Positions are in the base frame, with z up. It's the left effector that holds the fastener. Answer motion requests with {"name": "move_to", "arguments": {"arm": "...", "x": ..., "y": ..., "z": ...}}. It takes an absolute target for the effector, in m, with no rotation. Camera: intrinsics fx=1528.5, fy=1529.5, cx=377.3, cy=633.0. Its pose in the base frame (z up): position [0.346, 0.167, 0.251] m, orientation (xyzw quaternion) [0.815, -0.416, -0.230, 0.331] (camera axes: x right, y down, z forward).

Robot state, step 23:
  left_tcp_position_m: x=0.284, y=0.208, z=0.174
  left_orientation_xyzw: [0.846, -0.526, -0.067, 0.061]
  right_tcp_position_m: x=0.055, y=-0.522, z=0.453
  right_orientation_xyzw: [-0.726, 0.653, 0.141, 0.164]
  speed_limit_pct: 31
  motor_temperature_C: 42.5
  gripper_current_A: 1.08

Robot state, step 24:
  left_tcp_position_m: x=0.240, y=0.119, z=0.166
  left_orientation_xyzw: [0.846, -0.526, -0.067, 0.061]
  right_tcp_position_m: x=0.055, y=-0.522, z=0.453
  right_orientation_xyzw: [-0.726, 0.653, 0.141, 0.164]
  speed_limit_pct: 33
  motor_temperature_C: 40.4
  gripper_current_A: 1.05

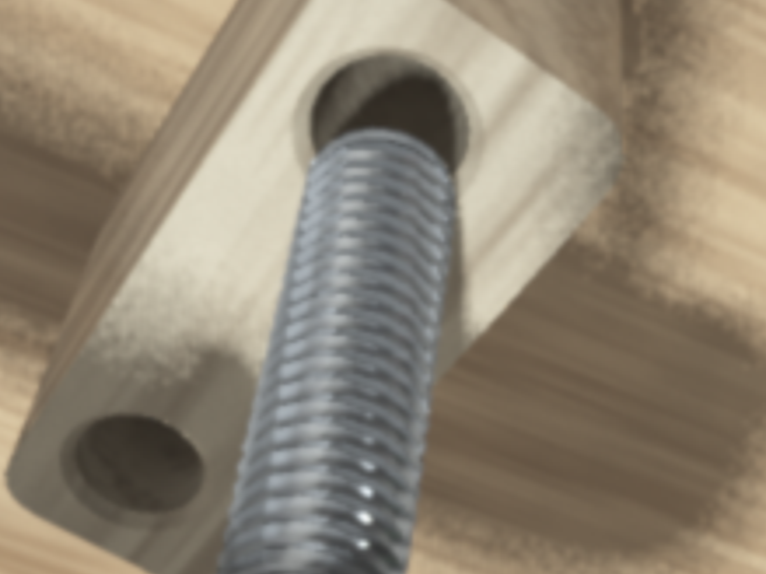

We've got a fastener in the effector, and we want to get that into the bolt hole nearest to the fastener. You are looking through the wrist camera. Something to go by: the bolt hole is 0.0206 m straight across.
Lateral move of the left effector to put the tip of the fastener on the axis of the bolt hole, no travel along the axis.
{"name": "move_to", "arguments": {"arm": "left", "x": 0.246, "y": 0.122, "z": 0.166}}
